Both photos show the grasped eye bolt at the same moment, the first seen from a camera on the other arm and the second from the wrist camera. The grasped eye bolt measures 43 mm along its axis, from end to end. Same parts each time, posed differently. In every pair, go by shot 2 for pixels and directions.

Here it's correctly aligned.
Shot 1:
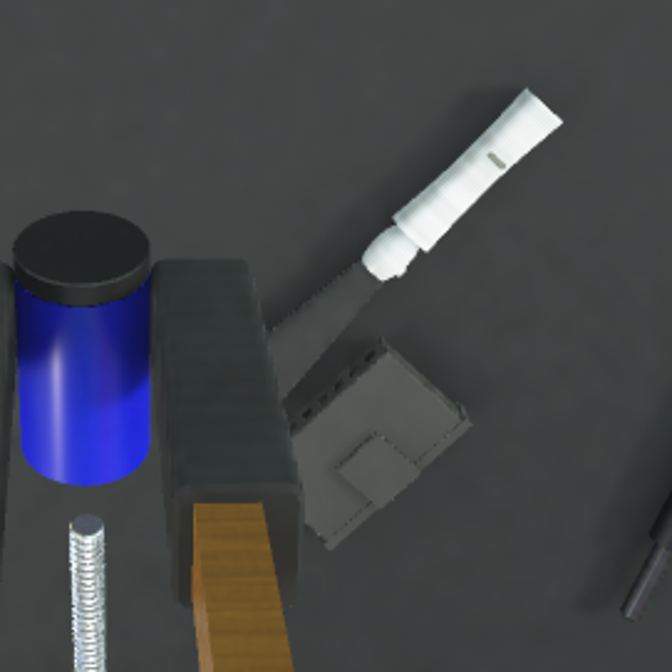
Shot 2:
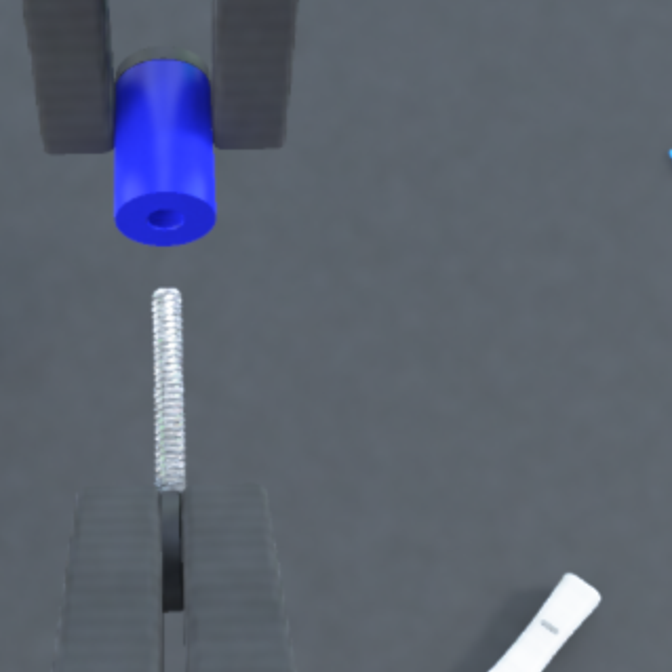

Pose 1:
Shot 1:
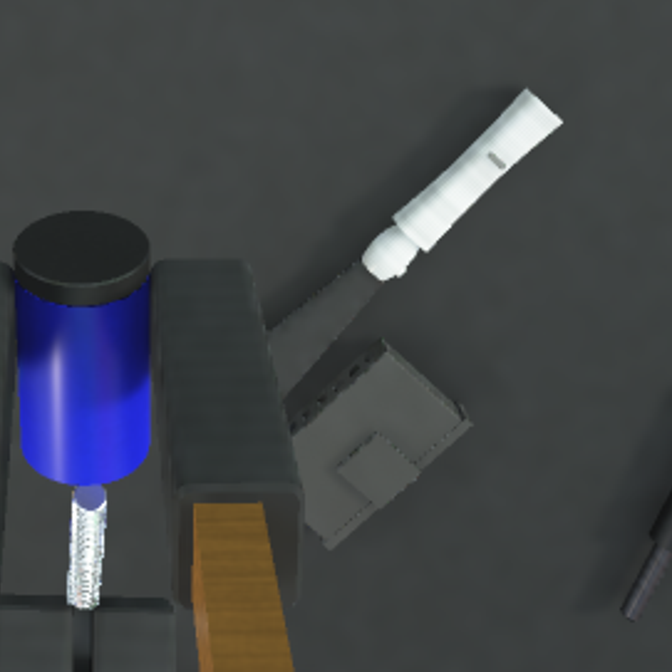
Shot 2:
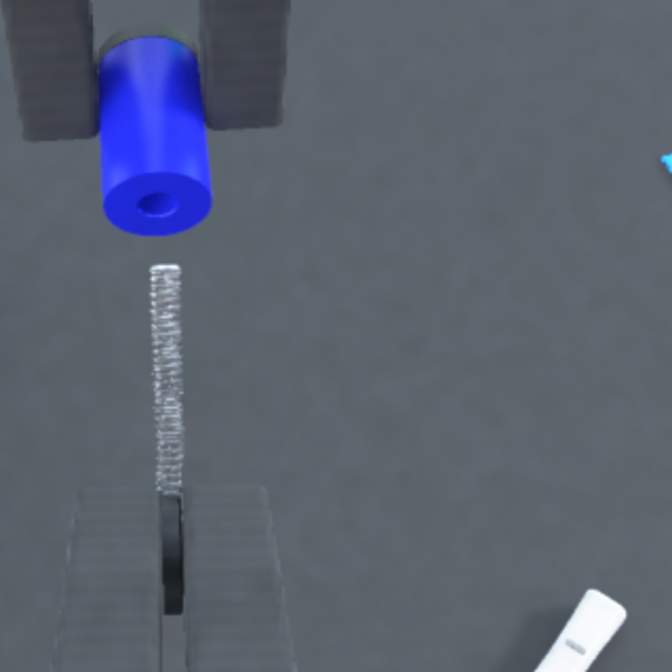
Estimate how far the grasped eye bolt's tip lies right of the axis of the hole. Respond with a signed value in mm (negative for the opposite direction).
0.4

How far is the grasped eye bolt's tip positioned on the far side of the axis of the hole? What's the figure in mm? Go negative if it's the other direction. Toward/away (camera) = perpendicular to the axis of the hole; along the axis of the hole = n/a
1.2

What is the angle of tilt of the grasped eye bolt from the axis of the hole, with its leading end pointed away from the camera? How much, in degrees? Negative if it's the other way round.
-22.6

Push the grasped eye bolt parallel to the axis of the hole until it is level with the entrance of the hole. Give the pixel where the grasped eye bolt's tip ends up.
[161, 210]

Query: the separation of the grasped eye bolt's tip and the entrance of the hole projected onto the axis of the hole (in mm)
8.8 mm

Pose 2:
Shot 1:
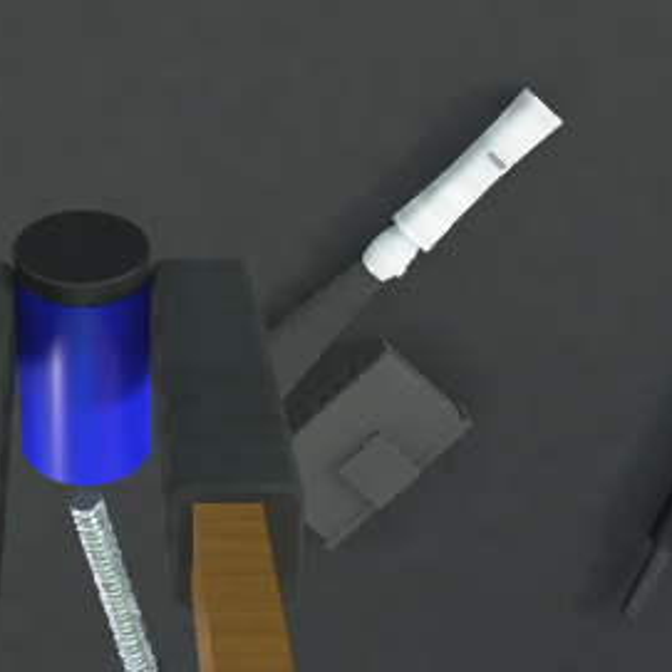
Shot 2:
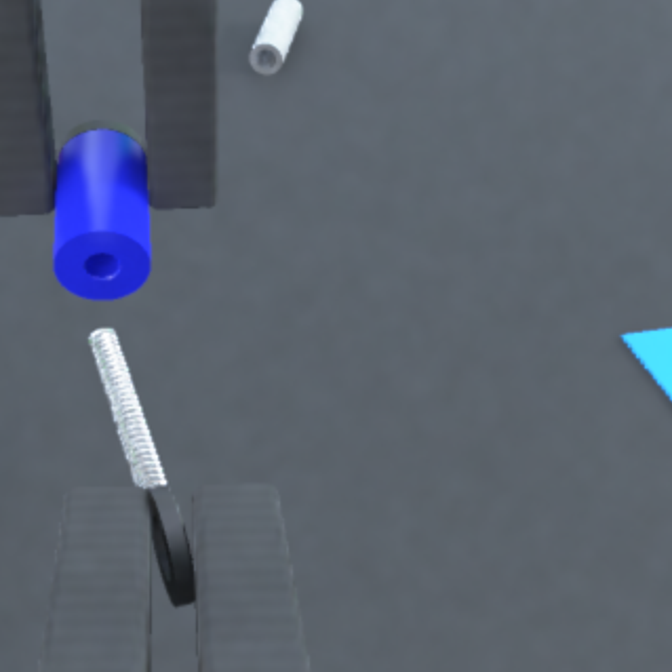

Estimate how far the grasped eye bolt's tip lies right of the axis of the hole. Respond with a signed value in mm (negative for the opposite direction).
0.1

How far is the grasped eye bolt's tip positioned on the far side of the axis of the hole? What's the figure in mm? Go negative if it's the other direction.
2.9

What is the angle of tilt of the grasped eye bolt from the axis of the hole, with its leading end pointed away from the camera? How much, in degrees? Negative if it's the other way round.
1.0

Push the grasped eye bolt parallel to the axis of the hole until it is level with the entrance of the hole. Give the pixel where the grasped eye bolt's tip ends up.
[102, 281]

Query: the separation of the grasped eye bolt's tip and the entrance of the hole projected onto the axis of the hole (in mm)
11.0 mm

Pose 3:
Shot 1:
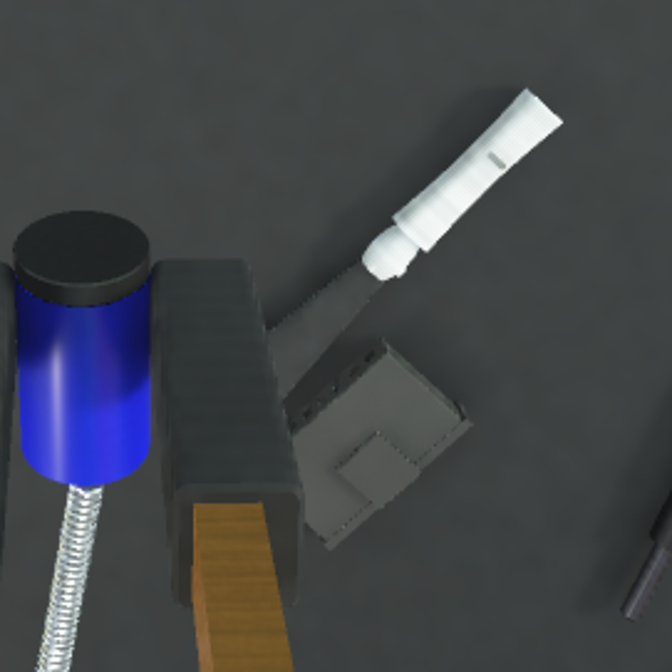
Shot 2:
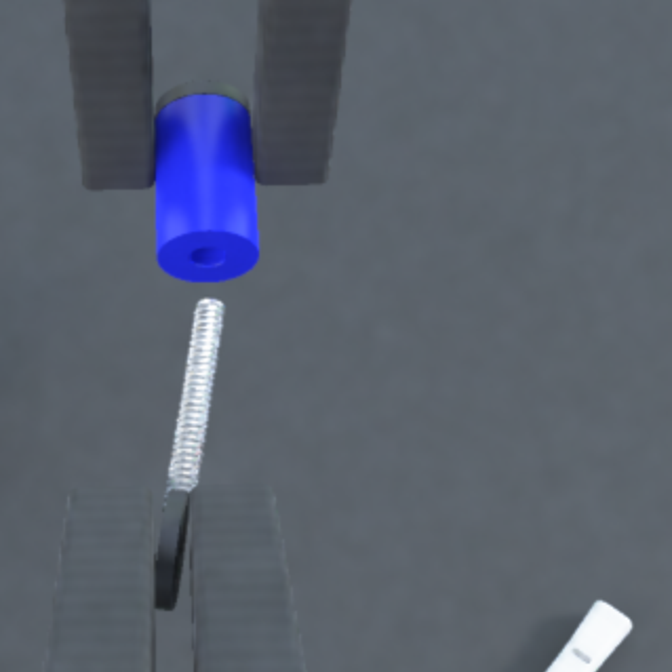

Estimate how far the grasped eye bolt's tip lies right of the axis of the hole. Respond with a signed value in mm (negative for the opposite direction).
0.1

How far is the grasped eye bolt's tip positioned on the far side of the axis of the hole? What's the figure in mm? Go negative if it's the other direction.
1.5

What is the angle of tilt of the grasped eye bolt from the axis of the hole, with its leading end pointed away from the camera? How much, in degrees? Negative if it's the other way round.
5.0

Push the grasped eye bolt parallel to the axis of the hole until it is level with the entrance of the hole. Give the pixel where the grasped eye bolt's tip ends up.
[209, 262]

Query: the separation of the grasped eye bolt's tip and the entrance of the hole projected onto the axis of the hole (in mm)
6.8 mm
